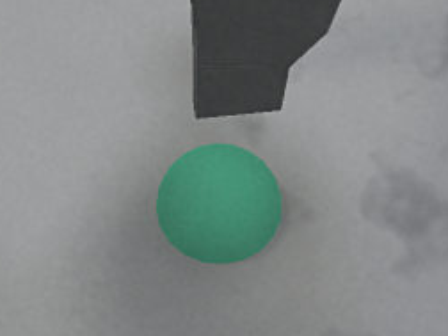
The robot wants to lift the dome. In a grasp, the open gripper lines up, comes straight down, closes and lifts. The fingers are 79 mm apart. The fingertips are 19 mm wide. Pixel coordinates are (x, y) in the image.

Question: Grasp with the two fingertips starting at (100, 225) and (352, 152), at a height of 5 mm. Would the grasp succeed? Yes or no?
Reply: Yes
